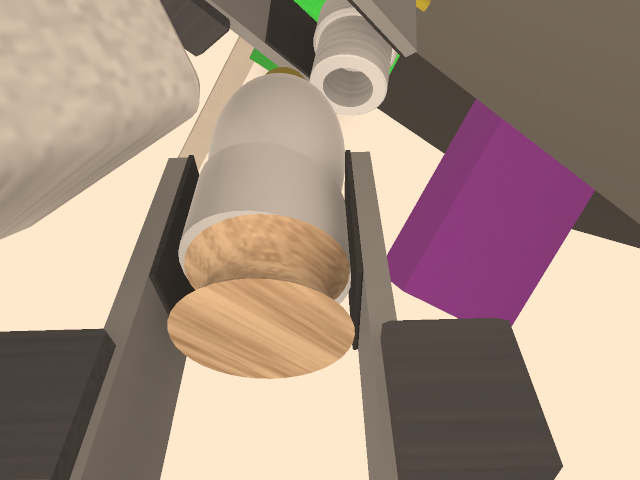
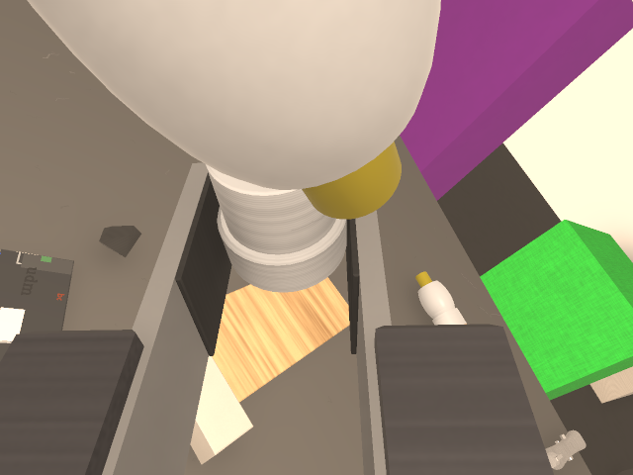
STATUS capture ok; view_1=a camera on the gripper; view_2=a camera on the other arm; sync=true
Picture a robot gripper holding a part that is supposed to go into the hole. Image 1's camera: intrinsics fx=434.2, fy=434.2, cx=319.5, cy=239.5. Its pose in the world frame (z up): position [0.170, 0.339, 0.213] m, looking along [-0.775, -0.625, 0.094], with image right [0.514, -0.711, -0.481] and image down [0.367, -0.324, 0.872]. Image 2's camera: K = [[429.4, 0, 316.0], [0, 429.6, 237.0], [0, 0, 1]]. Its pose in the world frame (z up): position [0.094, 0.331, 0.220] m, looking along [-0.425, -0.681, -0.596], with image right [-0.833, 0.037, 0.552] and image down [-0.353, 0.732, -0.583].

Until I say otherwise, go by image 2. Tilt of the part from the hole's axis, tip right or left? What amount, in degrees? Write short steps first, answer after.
Tip at (354,179)
20 mm back along its center line: (284,40)
If it were straight, that would be at (359,12)
The difference has a component of 76.6 px left
At about 11.93 px/mm, that's 76.6 / 11.93 = 6.4 mm
Its tail end leans asin(6.4 / 20) = 19° that way, so its tip points right
Answer: 19° right
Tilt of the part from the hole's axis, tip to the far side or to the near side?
far side
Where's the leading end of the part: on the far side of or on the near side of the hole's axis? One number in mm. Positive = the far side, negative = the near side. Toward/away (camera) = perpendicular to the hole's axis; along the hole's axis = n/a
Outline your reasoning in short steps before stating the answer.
Image 2: tip at (354,179), hole at (270,143)
Image 1: tip at (284,89), hole at (347,88)
Let g be the gap along the axis, d the offset away from image 2's camera, and s the offset to the right in image 2
s ≈ 10.5 mm
In image 2 it looks -5.7 mm out along the axis: 0.76 g + 0.65 d - 0.07 s = -5.7
In image 1 it looks -15.2 mm across the axis (right is positive): 0.78 d - 0.63 s = -15.2
Solving: g = 2.9 mm, d = -11.0 mm
Answer: -11.0
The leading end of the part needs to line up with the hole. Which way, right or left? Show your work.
Tip at (354,179), hole at (270,143)
Gap along the axis ≈ 2.8 mm
Pushed straight in, it lands at (353,195)
Its miss has a component of 78.2 px right
Scale that way ≈ 7.45 px/mm
Offset = 78.2 / 7.45 = 10.5 mm
Answer: left
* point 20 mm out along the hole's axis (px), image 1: (336,152)
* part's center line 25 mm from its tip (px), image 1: (279,148)
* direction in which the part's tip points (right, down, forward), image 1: [-0.01, -0.72, 0.69]
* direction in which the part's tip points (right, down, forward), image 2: [0.36, 0.47, 0.80]
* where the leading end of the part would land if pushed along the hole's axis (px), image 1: (286,81)
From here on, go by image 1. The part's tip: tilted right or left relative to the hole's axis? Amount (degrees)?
7° left
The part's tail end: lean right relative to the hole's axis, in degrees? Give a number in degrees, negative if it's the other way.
7
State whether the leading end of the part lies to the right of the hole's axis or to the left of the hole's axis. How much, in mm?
15.0 mm left
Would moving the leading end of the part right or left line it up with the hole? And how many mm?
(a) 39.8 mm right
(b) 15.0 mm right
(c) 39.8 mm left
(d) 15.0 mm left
b
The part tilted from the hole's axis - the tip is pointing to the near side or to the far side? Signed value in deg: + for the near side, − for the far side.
-18
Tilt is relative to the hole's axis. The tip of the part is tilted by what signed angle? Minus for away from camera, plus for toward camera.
-18°
